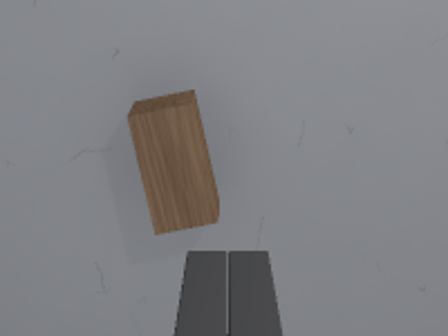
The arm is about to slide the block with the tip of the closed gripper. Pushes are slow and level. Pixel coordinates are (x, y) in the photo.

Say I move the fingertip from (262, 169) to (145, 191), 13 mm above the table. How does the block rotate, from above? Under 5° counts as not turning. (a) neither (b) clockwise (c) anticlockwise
b
